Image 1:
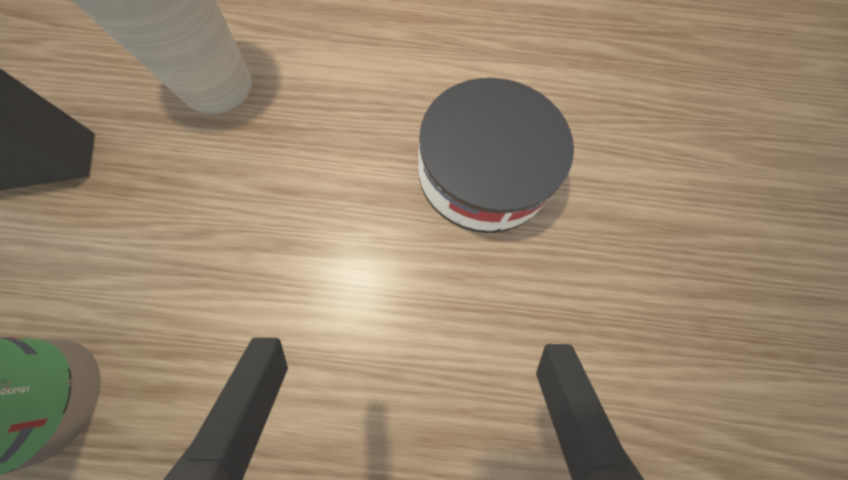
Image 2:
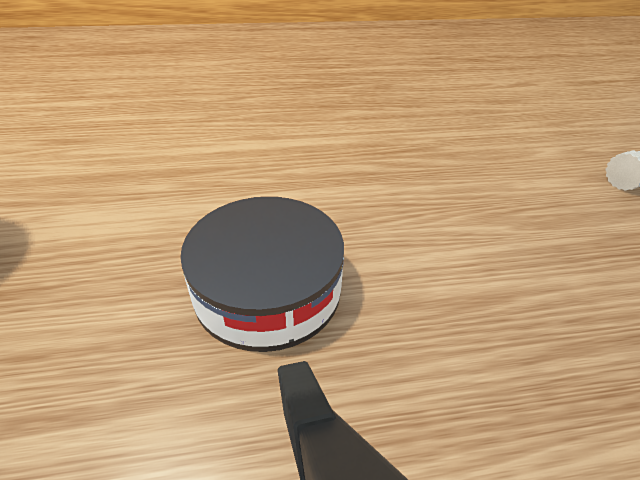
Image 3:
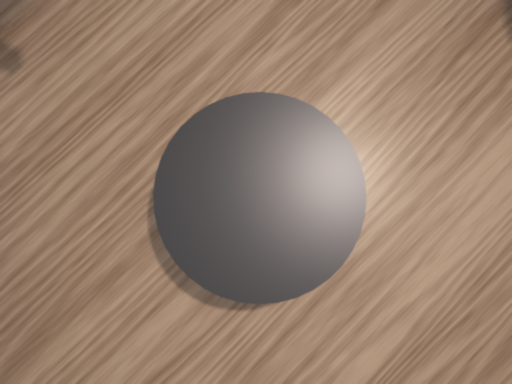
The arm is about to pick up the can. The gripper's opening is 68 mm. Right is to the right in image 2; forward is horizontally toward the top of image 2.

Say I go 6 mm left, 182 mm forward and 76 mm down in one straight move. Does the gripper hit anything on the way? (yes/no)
yes
